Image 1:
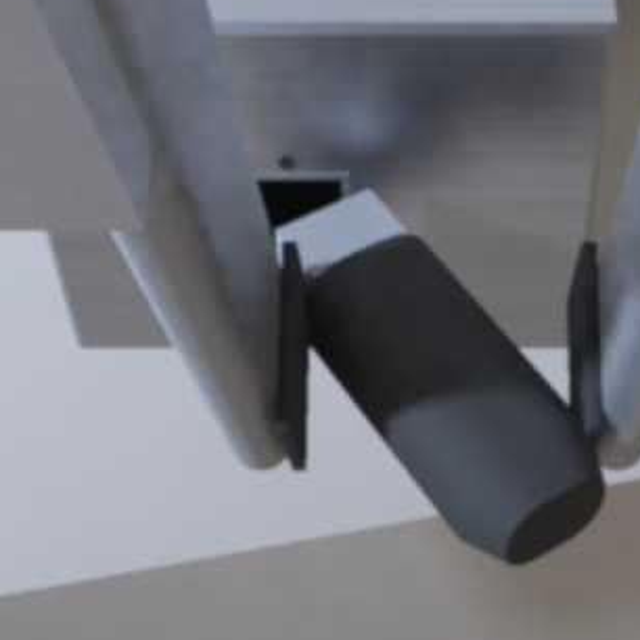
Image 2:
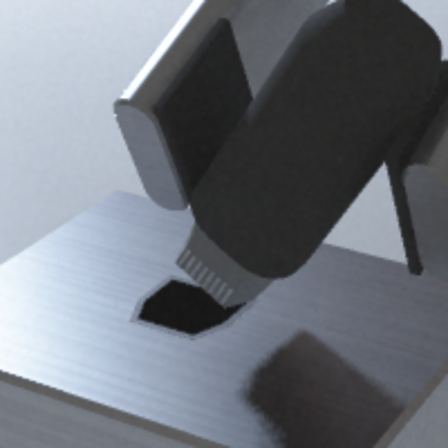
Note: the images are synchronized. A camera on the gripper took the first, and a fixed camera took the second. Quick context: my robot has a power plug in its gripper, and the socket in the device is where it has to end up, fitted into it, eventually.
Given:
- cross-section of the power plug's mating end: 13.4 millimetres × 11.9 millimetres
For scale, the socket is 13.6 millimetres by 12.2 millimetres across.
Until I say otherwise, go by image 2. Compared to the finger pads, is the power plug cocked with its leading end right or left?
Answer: left
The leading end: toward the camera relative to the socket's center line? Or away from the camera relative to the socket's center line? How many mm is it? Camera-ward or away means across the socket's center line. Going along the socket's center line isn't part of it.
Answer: toward, 1.0 mm
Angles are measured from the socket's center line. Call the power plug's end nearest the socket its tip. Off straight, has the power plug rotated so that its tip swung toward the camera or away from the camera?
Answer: Away from the camera
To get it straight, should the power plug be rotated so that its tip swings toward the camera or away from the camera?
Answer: Toward the camera
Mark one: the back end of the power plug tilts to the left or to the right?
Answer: right
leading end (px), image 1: (324, 242)
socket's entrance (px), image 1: (291, 214)
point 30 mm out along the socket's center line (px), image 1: (275, 389)
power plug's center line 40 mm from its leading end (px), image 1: (505, 461)
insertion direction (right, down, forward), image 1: [0.00, -0.78, 0.63]
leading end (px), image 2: (221, 266)
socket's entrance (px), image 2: (188, 308)
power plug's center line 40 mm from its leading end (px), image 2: (355, 79)
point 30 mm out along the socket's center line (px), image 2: (180, 118)
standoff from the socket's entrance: 7.2 mm
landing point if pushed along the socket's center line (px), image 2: (223, 310)
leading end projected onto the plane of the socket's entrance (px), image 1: (327, 203)
